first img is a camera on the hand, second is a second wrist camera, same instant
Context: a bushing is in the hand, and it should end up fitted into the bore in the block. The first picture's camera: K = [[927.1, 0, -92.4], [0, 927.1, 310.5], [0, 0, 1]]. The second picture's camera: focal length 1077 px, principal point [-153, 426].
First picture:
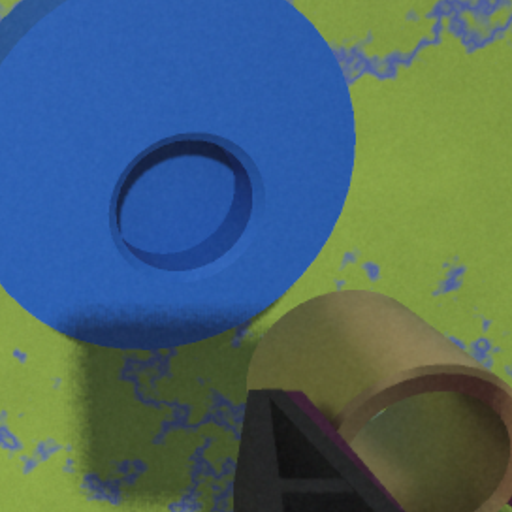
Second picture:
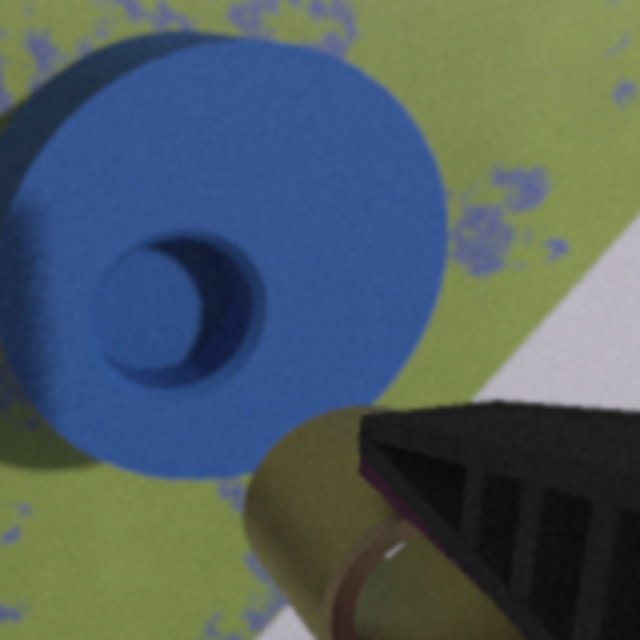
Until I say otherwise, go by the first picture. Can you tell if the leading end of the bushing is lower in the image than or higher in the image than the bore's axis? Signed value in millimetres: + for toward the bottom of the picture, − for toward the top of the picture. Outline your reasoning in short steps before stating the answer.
Leading end at [337, 373], bore at [186, 209]
Gap along the axis ≈ 78.1 mm
Pushed straight in, it lands at [184, 215]
Its miss has a component of 5.5 px toward the bottom of the picture
Scale that way ≈ 4.46 px/mm
Offset = 5.5 / 4.46 = 1.2 mm
=> 1.2

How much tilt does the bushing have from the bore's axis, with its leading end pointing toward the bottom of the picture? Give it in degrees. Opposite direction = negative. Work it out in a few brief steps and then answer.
Leading end at [337, 373]
20 mm back along its center line: [408, 447]
If it were straight, that would be at [408, 447]
The difference has a component of 0.0 px toward the bottom of the picture
At about 7.42 px/mm, that's 0.0 / 7.42 = 0.0 mm
Its back end leans asin(0.0 / 20) = 0° that way
=> 0

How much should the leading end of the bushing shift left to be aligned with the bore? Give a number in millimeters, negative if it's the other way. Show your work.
Leading end at [337, 373], bore at [186, 209]
Gap along the axis ≈ 78.1 mm
Pushed straight in, it lands at [184, 215]
Its miss has a component of 1.3 px left
Scale that way ≈ 4.59 px/mm
Offset = 1.3 / 4.59 = 0.3 mm
=> -0.3

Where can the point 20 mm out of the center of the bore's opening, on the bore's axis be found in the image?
[214, 238]

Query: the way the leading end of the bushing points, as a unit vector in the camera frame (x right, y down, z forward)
[0.00, -0.38, 0.92]

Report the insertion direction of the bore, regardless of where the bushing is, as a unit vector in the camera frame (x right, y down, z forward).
[0.00, -0.38, 0.92]

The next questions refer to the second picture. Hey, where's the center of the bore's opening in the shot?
[176, 318]

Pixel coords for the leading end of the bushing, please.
[348, 502]

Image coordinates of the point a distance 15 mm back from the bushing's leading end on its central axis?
[408, 563]

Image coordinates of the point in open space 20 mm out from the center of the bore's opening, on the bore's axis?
[209, 352]

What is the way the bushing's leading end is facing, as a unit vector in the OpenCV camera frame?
[0.00, -0.38, 0.93]

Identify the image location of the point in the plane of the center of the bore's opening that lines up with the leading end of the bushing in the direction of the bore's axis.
[169, 318]
